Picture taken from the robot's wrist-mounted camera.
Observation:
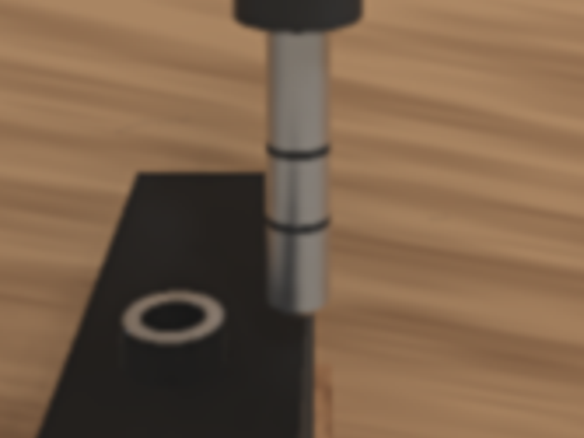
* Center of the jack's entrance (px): (173, 316)
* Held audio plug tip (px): (298, 305)
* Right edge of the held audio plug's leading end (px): (320, 304)
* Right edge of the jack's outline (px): (207, 315)
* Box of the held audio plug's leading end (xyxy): [276, 294, 320, 316]
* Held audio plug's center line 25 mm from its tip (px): (297, 65)
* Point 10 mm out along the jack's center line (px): (170, 221)
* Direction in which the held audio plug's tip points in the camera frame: [0.00, 0.98, 0.18]
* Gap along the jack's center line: 0.2 mm
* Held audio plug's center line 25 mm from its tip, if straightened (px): (296, 65)
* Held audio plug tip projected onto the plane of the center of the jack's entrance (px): (298, 306)

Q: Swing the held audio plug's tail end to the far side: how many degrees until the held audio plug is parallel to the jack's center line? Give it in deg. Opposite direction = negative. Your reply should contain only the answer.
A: 0
